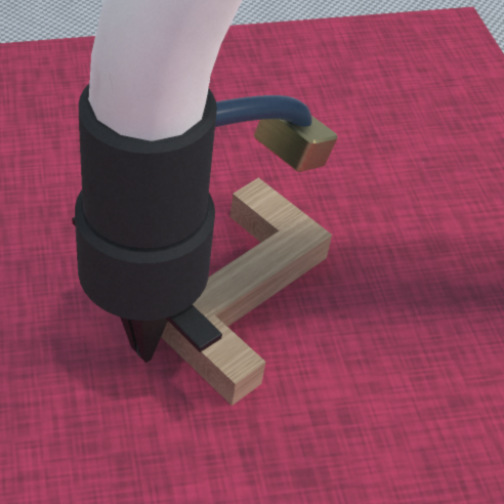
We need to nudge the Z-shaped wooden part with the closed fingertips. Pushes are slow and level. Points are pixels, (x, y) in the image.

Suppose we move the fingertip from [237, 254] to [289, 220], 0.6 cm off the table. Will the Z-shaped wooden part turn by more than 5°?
Yes.
